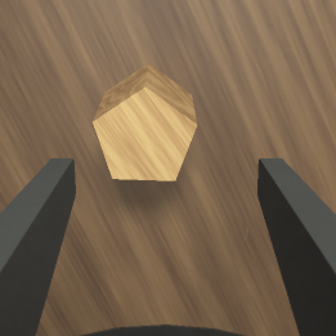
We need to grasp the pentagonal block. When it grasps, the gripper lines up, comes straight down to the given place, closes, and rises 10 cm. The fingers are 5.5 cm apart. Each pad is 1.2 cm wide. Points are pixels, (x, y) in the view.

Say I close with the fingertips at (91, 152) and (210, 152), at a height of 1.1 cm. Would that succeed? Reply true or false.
true
